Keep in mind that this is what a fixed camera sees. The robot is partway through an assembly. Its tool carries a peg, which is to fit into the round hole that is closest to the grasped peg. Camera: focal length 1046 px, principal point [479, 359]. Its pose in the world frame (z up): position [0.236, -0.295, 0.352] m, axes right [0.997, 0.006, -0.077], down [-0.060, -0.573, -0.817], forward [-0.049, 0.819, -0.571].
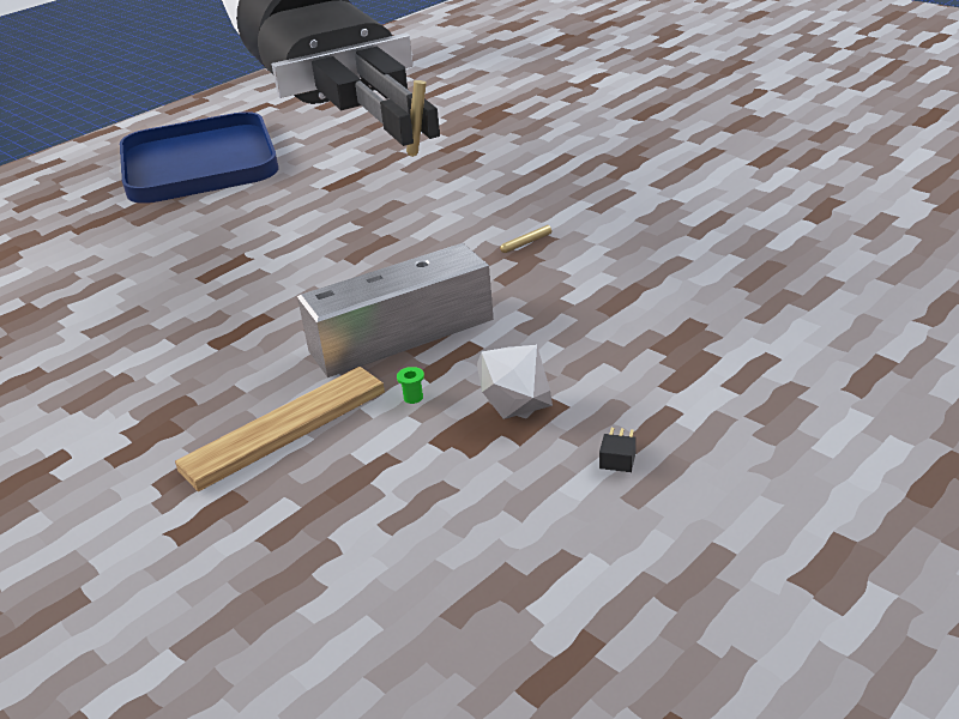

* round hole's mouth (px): [422, 263]

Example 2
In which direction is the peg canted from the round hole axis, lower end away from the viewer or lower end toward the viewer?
toward

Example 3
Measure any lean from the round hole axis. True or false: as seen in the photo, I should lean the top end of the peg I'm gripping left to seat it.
True

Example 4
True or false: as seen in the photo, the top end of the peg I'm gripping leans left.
False

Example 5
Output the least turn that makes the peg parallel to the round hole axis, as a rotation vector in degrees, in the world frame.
[7, -12, 0]

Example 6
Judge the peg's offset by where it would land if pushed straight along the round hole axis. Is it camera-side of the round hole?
Yes.

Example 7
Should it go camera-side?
No.
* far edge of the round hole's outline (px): [421, 260]
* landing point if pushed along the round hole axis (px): [425, 267]
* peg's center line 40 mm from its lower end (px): [419, 85]
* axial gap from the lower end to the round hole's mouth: 72 mm
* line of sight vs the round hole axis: 61°
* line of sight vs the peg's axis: 73°
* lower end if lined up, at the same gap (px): [408, 153]

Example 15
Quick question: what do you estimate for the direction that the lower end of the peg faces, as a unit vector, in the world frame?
[-0.21, -0.12, -0.97]
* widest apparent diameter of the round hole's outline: 12 px
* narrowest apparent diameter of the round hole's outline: 6 px

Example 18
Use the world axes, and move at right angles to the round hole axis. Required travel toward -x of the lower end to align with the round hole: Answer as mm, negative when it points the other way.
2
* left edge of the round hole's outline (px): [416, 264]
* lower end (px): [411, 156]

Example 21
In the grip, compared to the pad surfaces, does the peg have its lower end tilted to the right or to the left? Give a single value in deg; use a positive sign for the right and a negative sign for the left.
-14

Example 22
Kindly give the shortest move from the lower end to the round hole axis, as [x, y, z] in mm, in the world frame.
[-2.3, 4.7, 0.0]
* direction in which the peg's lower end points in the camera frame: [-0.14, 0.87, 0.46]
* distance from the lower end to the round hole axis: 5 mm
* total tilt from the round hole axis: 14°
